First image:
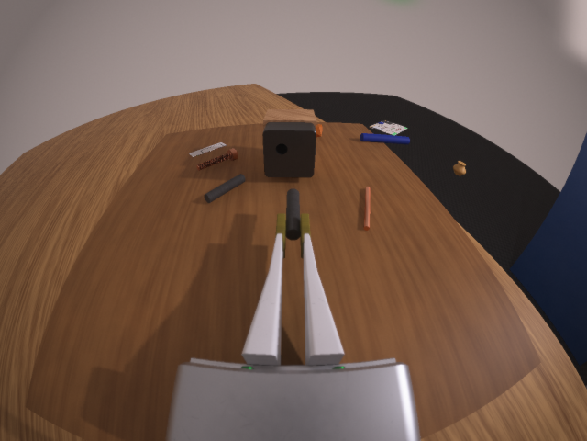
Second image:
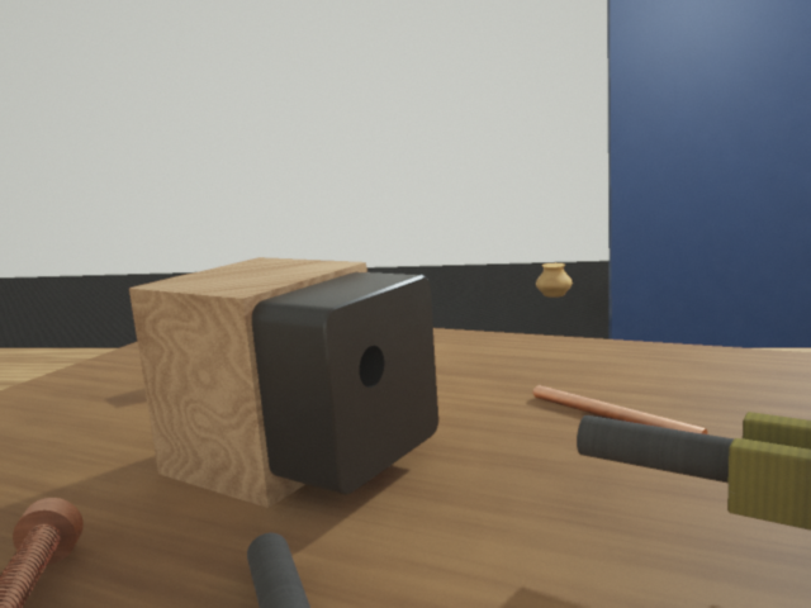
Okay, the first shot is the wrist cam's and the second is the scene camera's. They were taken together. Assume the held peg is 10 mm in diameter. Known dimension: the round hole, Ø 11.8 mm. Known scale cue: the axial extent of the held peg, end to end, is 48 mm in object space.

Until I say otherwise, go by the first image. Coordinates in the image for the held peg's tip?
(293, 193)
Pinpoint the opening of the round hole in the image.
(281, 149)
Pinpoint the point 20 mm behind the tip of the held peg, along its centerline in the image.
(293, 208)
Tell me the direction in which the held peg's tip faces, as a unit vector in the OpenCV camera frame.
[0.00, -0.67, 0.75]
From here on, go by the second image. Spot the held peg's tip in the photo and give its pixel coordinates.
(583, 435)
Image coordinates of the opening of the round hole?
(372, 366)
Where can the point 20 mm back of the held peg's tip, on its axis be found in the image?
(665, 449)
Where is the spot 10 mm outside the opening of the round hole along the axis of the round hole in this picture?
(401, 370)
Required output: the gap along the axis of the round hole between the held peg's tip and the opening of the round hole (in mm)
56.2 mm
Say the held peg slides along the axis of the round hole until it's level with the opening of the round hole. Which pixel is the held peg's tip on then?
(398, 402)
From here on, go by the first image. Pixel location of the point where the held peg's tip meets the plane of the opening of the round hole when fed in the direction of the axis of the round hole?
(293, 162)
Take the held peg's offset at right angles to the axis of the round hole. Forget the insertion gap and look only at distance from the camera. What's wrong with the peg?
Too far from the camera.
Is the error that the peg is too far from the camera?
Yes
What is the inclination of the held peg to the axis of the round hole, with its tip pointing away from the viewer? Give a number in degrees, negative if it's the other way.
0
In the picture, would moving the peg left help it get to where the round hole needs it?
Yes
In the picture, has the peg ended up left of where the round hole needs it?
No
